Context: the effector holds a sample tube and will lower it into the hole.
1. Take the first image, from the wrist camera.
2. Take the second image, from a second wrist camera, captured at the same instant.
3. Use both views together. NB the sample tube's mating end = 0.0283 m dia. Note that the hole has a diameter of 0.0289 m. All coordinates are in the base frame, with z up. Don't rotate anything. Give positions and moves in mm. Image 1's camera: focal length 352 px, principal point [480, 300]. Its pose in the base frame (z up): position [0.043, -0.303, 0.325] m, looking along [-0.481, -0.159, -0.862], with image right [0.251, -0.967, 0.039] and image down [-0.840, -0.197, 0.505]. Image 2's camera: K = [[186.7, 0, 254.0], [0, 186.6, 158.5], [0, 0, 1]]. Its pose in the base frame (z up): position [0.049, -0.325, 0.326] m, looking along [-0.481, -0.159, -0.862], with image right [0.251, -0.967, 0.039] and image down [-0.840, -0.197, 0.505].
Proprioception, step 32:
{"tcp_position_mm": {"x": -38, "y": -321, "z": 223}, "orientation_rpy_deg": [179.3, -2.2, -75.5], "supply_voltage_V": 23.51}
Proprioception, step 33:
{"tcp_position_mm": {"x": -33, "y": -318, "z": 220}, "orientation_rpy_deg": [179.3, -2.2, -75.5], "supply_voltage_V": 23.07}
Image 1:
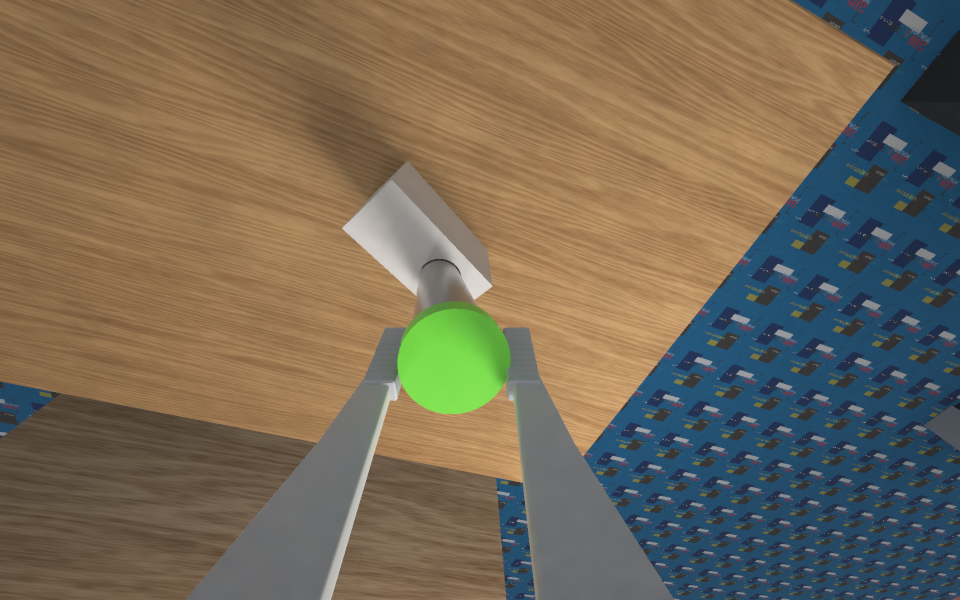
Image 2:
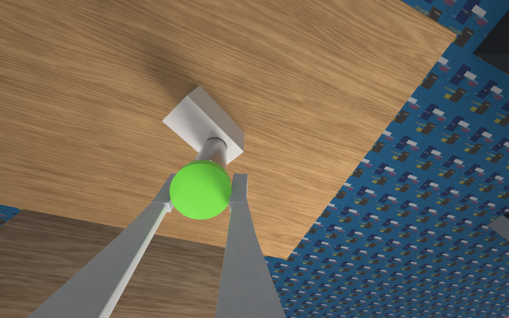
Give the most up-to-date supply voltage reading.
23.07 V
